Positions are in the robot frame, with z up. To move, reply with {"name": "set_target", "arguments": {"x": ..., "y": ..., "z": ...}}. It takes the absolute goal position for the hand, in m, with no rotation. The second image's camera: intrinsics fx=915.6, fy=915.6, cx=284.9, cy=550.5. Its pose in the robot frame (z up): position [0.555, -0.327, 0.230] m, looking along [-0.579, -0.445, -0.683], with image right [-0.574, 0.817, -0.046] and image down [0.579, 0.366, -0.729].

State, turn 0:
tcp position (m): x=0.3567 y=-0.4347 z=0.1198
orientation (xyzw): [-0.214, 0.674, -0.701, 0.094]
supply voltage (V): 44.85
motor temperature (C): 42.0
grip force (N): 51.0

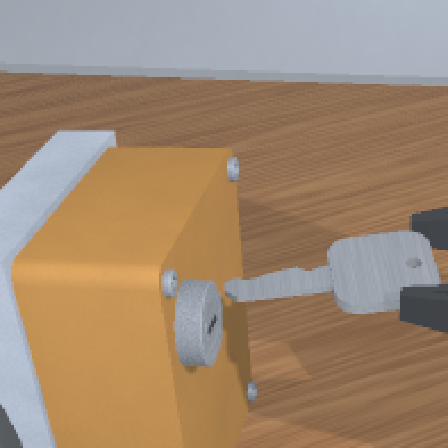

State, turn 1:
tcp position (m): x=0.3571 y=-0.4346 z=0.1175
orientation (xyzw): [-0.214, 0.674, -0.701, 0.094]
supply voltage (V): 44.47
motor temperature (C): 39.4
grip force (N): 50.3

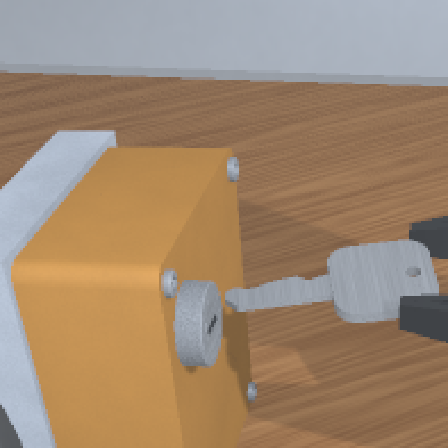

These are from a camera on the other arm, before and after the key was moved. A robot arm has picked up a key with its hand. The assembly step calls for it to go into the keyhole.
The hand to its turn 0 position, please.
{"name": "set_target", "arguments": {"x": 0.3567, "y": -0.4347, "z": 0.1198}}
